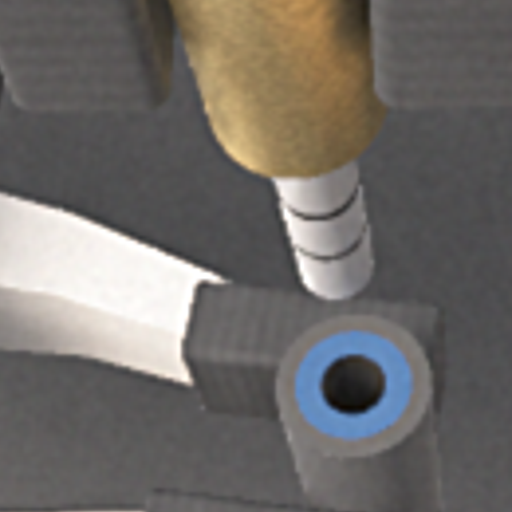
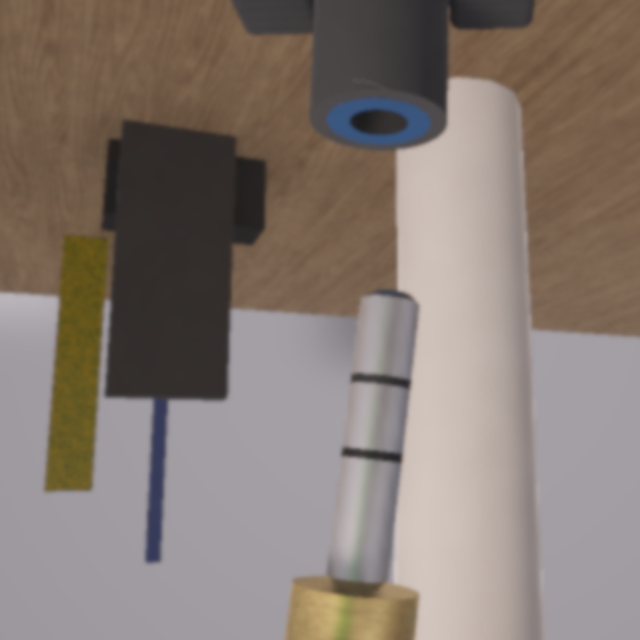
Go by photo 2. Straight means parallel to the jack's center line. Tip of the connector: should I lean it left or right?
Left.
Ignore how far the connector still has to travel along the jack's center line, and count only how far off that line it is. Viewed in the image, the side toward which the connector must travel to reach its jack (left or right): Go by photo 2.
Left
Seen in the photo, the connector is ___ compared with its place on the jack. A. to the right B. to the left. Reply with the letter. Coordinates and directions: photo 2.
A
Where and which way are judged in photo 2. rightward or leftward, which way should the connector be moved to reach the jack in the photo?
leftward
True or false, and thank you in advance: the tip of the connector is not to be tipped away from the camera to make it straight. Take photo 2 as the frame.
False
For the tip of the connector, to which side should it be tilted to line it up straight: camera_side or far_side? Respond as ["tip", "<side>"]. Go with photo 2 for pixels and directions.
["tip", "far_side"]
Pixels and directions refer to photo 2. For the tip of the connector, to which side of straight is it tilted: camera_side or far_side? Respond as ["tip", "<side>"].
["tip", "camera_side"]
